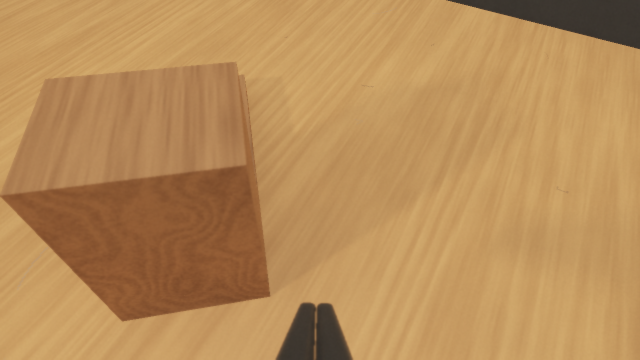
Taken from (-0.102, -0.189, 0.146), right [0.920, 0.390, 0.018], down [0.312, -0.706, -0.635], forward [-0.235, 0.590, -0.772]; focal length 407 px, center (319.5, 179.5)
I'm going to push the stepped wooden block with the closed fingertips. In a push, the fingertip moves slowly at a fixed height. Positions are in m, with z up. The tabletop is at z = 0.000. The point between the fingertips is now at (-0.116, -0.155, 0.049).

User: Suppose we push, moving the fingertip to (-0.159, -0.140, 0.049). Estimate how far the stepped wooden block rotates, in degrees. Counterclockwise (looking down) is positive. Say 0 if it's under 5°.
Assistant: 0

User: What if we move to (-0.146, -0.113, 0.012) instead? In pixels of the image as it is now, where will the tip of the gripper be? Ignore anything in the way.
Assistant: (286, 224)

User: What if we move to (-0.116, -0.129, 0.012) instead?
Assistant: (344, 289)
